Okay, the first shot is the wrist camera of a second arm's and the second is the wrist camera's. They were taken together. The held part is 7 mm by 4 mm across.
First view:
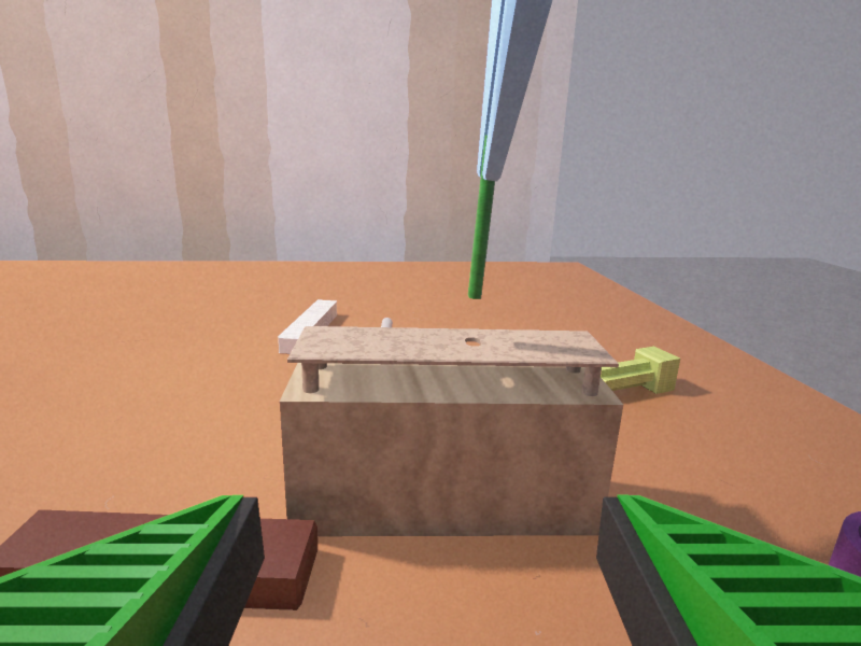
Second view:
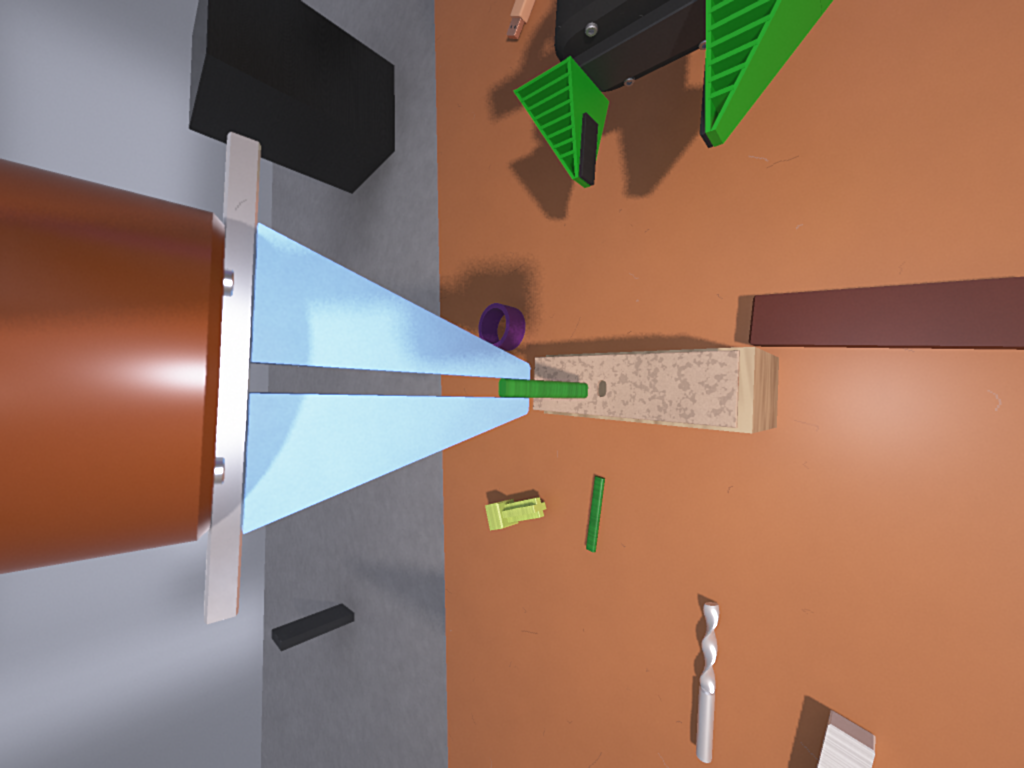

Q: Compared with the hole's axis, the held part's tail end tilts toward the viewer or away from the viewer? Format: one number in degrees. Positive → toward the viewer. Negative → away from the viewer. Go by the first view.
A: -1
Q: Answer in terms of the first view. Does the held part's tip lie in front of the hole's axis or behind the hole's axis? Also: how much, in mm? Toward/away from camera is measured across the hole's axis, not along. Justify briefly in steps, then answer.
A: The first view: tip at (474, 296), hole at (473, 341)
The second view: tip at (584, 390), hole at (601, 388)
Let g be the gap along the axis, d the offset away from the first view's camera, and s the offset to the right in the first view
s ≈ -0.5 mm
In the first view it looks 14.4 mm out along the axis: 0.94 g + 0.35 d = 14.4
In the second view it looks 1.2 mm across the axis (down is positive): 0.99 d - 0.13 s = 1.2
Solving: g = 14.9 mm, d = 1.1 mm
So: behind, 1.1 mm
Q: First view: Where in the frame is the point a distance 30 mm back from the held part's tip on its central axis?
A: (485, 200)
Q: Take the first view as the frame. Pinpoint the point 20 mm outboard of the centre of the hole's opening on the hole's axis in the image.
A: (476, 281)
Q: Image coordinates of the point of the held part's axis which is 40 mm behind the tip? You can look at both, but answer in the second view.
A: (518, 388)
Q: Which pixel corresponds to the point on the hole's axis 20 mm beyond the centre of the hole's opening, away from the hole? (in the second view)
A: (577, 387)
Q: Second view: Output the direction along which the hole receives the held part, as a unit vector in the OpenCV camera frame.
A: [0.70, 0.04, 0.72]
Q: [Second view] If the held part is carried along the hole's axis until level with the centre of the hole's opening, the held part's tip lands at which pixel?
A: (602, 391)
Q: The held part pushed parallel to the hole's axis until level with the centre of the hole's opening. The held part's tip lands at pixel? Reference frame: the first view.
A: (471, 340)
